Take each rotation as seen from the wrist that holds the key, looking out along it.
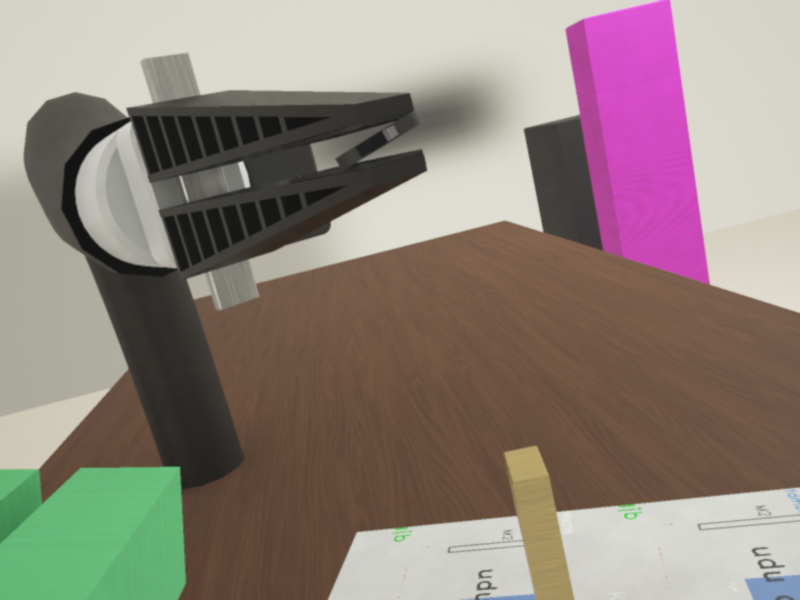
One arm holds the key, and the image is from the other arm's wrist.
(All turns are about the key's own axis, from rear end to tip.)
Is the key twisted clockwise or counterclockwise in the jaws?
clockwise
